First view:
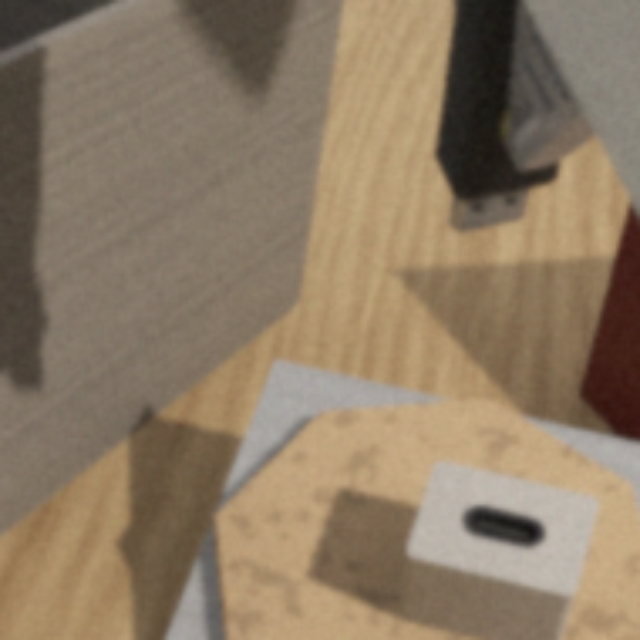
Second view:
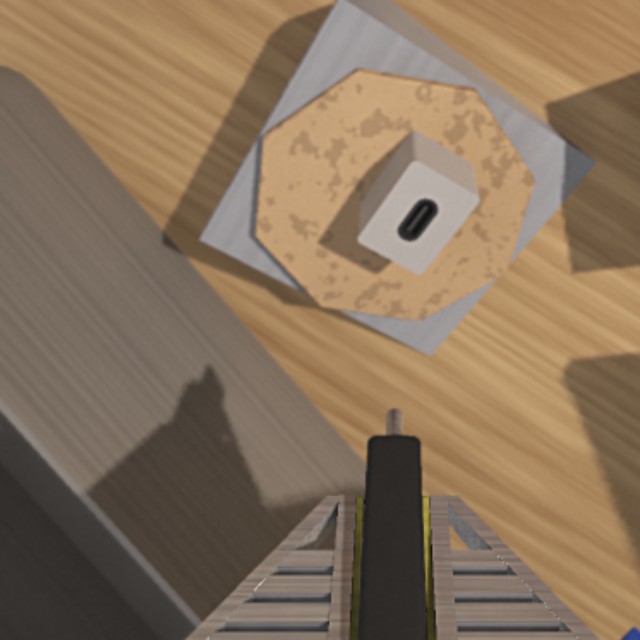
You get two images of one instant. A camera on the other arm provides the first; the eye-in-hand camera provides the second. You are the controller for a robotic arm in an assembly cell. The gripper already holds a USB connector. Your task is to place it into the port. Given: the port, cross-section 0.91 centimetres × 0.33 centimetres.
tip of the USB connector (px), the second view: (394, 427)
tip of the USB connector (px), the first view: (486, 220)
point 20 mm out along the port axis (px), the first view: (525, 428)
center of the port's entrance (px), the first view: (503, 526)
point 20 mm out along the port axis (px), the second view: (420, 274)
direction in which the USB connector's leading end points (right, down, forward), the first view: [0.02, 0.51, 0.86]
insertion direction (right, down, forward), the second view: [0.00, -0.56, 0.83]

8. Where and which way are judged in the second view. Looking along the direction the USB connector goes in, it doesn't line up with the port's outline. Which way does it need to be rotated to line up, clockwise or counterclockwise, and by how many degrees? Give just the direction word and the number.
clockwise 33

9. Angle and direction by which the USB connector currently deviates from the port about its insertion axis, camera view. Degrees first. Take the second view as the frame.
33° counterclockwise
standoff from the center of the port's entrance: 51 mm
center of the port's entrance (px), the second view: (417, 220)
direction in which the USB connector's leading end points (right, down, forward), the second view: [0.01, -0.55, 0.84]
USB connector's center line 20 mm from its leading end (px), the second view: (393, 534)

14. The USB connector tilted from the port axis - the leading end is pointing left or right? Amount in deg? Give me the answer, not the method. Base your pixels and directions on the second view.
0°
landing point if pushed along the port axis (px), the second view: (394, 250)

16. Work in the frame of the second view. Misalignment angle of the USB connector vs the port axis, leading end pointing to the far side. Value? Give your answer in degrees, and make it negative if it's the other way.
1
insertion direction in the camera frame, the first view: [0.03, 0.50, 0.87]

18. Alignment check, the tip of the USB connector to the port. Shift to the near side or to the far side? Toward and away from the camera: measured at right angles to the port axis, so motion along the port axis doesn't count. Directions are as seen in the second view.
near side
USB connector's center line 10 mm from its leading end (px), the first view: (499, 146)
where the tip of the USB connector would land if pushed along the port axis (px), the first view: (439, 510)

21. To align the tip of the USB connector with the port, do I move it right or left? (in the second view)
right

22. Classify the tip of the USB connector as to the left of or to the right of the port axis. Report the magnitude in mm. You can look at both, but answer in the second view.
5 mm left
